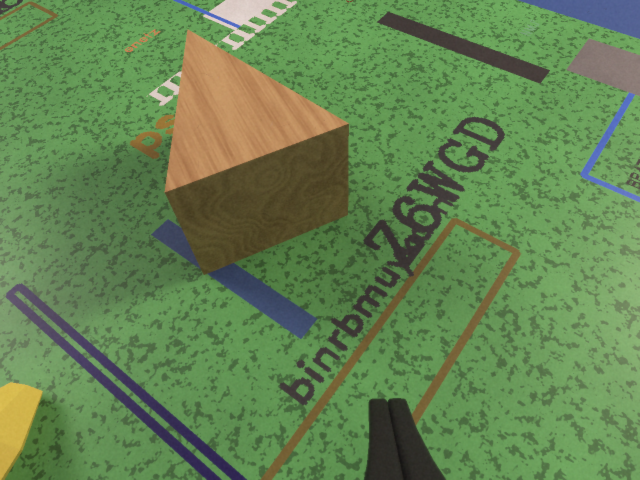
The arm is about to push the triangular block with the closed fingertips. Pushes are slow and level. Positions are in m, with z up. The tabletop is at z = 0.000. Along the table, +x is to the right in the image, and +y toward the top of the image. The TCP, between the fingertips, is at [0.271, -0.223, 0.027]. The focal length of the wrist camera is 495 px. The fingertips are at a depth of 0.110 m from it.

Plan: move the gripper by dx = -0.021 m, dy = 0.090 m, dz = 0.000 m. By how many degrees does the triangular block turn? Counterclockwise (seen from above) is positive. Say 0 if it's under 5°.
33

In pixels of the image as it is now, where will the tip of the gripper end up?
[299, 128]

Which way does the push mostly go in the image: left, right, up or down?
up

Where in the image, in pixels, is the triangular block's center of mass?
[244, 158]

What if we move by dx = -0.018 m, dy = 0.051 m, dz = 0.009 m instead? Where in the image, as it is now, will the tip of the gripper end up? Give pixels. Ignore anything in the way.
[305, 204]
